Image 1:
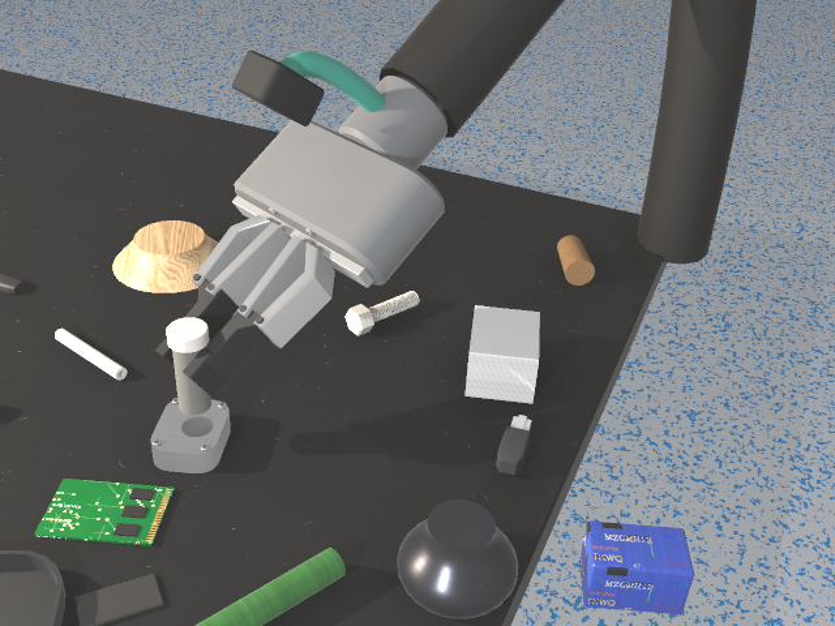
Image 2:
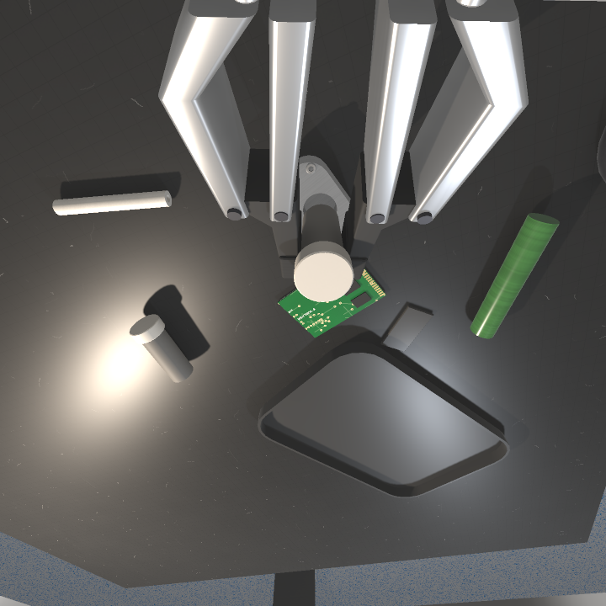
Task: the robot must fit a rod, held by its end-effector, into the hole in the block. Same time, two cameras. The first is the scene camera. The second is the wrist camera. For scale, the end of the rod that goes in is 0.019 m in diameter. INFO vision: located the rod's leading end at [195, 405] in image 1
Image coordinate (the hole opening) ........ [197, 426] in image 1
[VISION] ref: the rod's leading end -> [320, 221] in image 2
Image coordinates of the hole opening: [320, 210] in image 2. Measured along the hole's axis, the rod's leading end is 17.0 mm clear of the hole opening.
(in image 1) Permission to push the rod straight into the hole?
Yes. It's lined up and straight, so push it straight in.
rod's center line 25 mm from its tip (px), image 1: [191, 371]
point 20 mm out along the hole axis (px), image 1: [194, 401]
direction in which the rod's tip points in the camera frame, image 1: [-0.04, 0.83, 0.55]
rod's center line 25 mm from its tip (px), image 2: [321, 243]
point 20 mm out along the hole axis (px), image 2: [320, 224]
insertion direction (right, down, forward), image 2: [0.02, -0.59, 0.81]
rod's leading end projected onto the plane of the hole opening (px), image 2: [319, 210]
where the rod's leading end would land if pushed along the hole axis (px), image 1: [197, 426]
